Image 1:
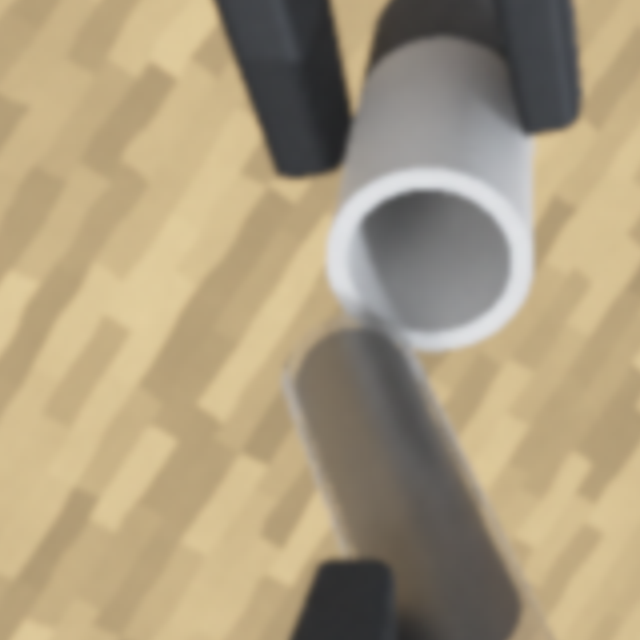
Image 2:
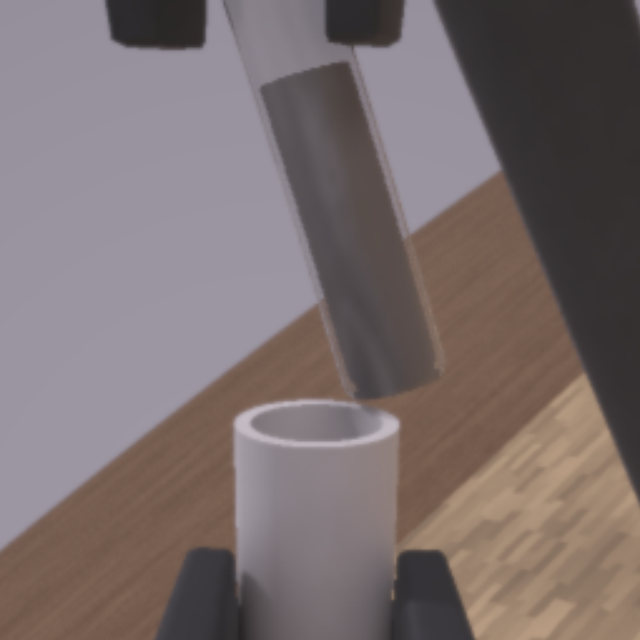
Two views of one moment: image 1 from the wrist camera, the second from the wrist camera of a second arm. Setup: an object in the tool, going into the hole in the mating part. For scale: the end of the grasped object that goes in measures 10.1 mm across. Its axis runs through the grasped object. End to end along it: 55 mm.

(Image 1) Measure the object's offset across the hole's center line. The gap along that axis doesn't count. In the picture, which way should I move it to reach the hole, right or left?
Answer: right

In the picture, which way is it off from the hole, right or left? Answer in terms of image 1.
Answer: left

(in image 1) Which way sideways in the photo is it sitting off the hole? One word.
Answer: left

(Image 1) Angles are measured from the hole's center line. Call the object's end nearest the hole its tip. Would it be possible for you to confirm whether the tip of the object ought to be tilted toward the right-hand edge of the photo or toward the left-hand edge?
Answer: It ought to be tilted toward the right-hand edge.

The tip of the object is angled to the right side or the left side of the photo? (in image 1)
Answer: It is angled to the left side.

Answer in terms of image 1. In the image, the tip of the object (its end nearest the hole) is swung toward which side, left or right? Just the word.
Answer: left

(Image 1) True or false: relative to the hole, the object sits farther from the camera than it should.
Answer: True

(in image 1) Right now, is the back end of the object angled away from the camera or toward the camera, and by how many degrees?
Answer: Toward the camera, 3 degrees

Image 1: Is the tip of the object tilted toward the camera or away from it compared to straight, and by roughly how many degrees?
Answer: Away from the camera, 3°

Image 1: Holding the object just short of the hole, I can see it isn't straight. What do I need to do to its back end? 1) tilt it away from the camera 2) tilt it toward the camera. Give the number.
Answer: 1
